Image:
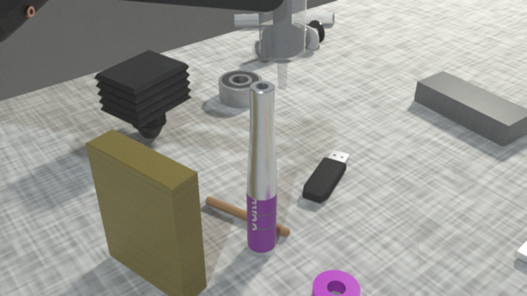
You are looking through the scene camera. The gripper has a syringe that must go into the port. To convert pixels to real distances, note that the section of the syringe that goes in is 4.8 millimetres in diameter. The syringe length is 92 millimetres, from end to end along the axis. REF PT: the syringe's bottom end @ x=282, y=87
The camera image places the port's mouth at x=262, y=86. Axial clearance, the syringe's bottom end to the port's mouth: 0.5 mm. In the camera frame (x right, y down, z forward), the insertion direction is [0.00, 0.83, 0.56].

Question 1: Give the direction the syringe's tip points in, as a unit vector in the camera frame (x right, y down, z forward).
[0.03, 0.72, 0.69]
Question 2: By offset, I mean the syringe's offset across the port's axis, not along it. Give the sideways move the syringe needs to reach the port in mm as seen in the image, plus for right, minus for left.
-9.1 mm
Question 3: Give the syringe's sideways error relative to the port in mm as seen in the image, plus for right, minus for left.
+9.1 mm
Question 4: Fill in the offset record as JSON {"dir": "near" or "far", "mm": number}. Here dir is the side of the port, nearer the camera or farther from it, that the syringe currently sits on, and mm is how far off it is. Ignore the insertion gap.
{"dir": "near", "mm": 1.5}
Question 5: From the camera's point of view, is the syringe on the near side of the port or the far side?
The near side.
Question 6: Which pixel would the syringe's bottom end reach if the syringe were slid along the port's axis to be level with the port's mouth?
x=282, y=88
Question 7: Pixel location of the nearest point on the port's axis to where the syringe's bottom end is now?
x=262, y=85
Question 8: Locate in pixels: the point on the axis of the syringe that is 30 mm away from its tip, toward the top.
x=282, y=28
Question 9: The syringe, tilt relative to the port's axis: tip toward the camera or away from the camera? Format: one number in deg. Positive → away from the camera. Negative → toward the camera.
10
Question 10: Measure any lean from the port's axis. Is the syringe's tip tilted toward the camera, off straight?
No.
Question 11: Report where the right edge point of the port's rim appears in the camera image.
x=269, y=86
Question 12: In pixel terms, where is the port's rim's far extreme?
x=262, y=83
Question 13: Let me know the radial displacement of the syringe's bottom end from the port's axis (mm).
9.2 mm
